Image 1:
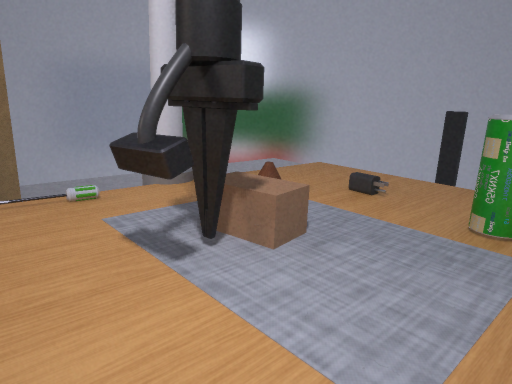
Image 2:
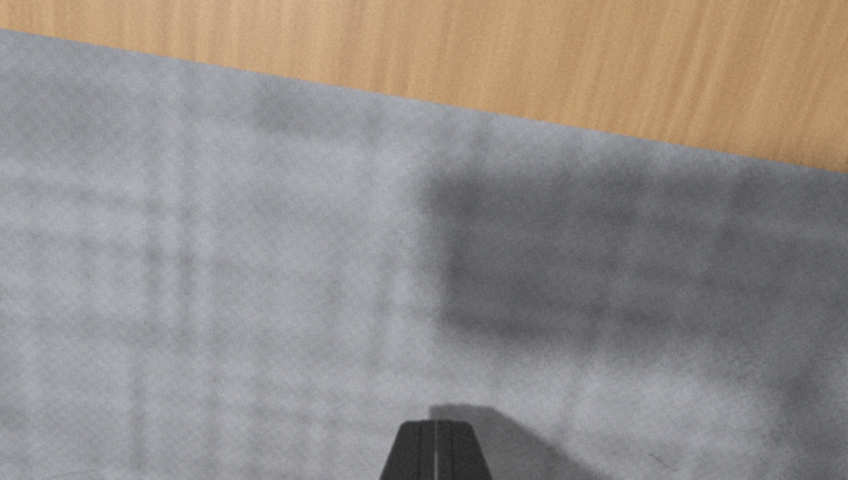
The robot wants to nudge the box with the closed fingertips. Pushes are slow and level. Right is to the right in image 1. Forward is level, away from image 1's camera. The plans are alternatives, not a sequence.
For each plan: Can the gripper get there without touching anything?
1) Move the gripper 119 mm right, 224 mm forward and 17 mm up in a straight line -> No
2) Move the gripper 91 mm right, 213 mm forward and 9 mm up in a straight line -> No
